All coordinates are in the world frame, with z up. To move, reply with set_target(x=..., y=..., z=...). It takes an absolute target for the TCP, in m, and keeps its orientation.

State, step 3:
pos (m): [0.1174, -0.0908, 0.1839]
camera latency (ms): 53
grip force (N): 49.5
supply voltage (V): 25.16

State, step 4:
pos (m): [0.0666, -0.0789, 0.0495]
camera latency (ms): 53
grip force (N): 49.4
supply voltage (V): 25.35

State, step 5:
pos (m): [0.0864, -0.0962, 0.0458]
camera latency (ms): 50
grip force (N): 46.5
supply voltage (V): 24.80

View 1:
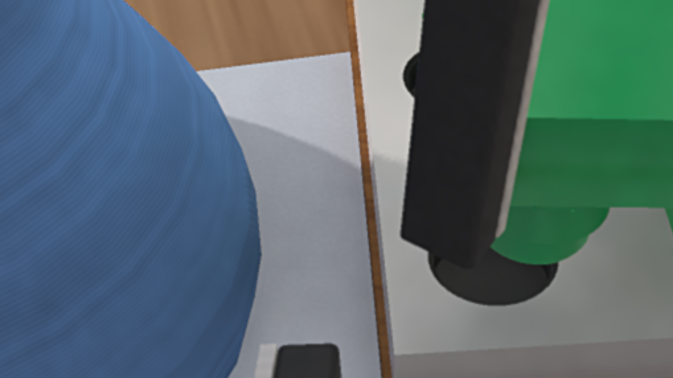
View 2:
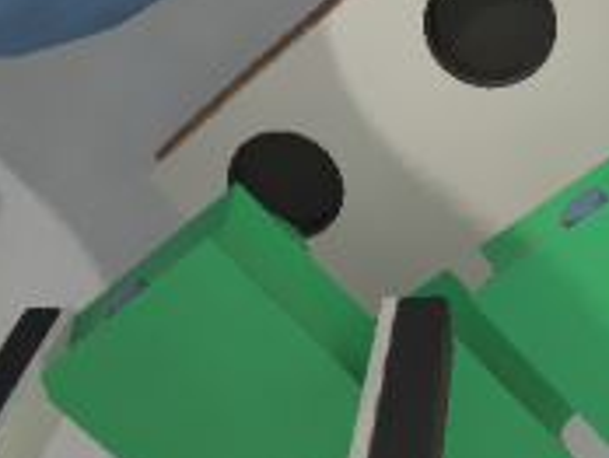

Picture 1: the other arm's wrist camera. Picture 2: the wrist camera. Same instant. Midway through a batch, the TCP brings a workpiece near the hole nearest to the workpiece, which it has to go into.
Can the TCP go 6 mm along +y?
set_target(x=0.0864, y=-0.0902, z=0.0458)

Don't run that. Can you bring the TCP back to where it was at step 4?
set_target(x=0.0666, y=-0.0789, z=0.0495)
